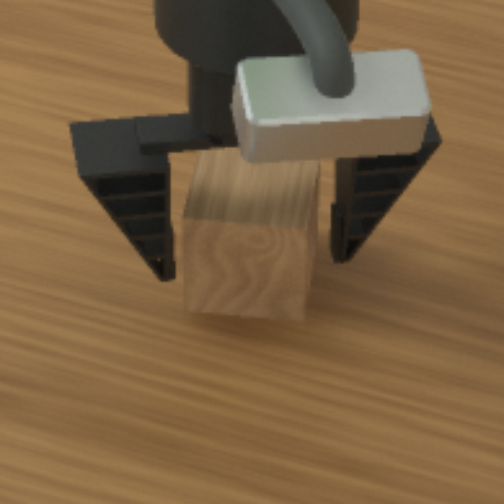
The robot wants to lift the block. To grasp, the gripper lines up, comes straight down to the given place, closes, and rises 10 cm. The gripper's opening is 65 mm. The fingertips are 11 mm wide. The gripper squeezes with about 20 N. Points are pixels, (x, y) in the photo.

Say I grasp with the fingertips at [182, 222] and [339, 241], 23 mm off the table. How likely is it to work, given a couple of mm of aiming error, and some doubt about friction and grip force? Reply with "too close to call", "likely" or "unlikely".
likely
